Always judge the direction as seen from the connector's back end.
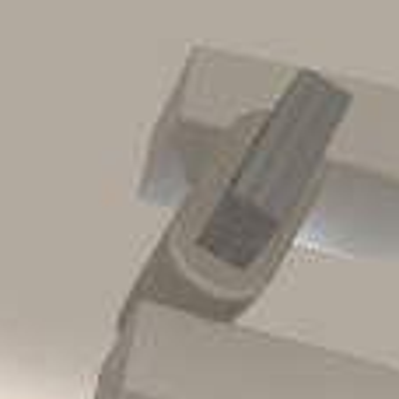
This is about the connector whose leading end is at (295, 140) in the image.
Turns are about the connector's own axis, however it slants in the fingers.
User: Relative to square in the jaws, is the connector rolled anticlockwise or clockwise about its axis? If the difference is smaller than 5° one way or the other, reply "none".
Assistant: Anticlockwise
